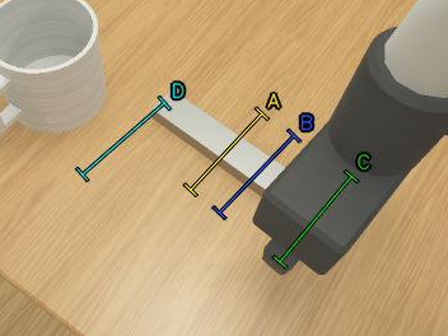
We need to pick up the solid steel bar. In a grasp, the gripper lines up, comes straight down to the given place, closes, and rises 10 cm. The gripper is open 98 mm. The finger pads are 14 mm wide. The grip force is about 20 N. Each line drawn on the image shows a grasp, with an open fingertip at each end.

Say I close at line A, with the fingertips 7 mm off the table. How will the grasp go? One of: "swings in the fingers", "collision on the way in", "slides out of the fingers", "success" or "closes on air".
success
